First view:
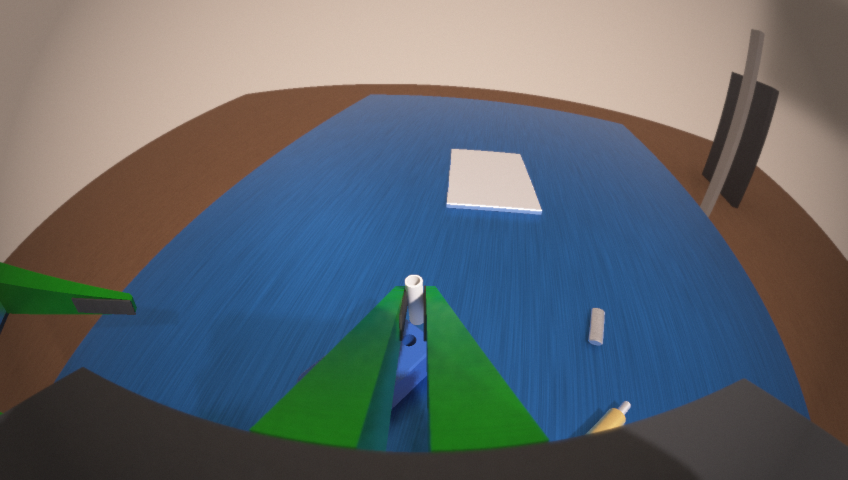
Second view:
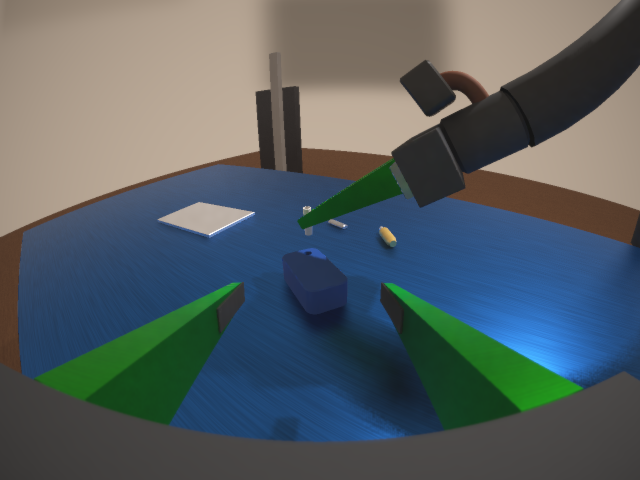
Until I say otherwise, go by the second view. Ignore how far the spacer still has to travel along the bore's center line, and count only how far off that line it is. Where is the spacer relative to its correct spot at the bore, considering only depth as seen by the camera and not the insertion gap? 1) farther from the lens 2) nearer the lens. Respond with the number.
1

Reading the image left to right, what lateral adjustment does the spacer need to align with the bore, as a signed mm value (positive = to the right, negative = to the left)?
-2 mm

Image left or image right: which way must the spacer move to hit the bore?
Image left

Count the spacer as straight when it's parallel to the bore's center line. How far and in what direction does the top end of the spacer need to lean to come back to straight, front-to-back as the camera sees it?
2° away from the camera
